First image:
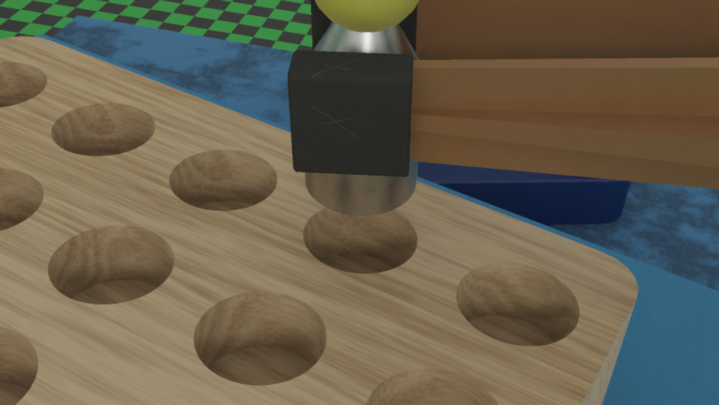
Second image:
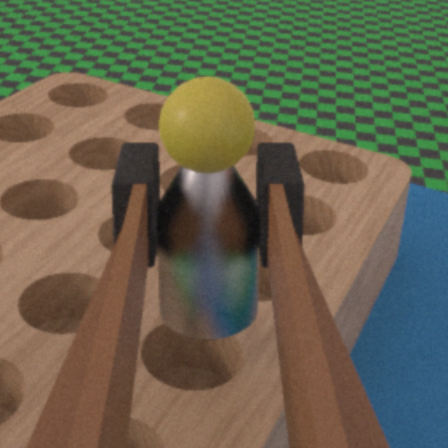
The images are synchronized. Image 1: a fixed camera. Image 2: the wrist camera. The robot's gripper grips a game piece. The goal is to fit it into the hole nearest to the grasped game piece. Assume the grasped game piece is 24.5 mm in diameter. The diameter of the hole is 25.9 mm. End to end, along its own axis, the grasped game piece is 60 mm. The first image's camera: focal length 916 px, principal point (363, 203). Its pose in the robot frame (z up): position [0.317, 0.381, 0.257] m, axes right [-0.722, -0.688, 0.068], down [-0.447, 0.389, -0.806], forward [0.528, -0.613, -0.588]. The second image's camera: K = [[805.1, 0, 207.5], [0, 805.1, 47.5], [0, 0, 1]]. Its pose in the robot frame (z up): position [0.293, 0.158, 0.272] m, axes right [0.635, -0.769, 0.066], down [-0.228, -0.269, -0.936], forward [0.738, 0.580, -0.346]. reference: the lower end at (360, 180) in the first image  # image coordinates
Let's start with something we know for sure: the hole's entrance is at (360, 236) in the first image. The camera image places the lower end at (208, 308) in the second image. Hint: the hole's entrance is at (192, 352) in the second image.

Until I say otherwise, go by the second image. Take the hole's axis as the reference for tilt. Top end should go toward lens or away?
toward

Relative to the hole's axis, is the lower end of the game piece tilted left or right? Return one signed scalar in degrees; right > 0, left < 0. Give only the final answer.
4

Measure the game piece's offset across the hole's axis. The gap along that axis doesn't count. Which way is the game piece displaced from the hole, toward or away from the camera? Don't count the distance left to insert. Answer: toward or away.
away

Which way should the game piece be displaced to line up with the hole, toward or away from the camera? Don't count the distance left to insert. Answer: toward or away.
toward
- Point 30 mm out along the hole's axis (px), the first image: (370, 121)
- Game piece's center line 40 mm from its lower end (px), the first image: (365, 18)
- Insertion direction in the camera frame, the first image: [-0.07, 0.81, 0.59]
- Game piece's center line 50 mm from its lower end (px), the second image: (207, 123)
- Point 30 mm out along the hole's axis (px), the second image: (199, 251)
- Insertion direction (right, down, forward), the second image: [-0.07, 0.94, 0.35]
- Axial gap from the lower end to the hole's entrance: 13 mm
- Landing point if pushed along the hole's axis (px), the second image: (205, 350)
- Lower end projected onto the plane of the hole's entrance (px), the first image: (356, 226)

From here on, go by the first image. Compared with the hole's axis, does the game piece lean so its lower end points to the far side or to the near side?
Far side

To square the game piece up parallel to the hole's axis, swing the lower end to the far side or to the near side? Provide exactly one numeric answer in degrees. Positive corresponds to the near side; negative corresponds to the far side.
4
